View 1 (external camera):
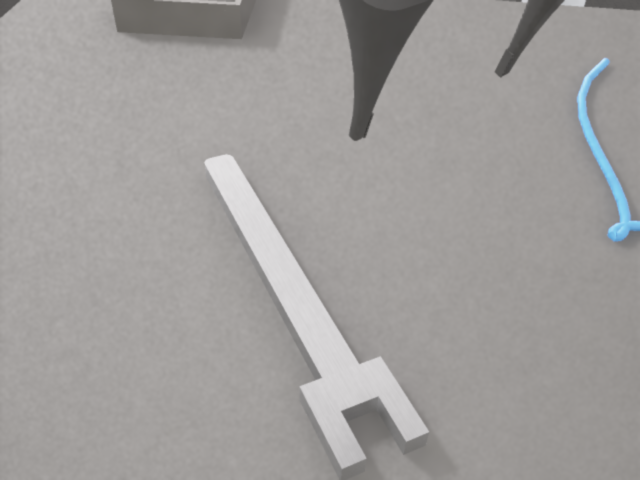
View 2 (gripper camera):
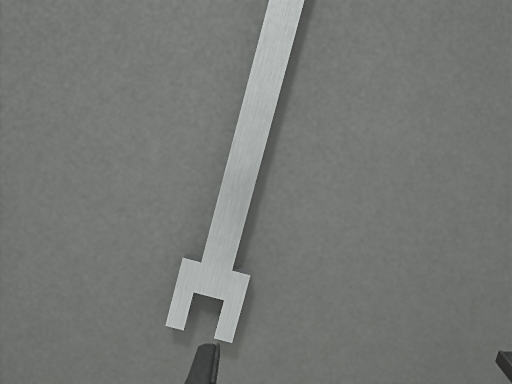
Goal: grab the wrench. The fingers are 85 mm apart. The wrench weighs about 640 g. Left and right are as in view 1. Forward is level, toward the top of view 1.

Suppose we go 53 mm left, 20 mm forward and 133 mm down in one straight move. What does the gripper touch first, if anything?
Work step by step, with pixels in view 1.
Path of the gripper's tip: [434, 102] to [312, 277]
Height above the table: 147 mm to 13 mm
Nothing is in the way.
Answer: Nothing
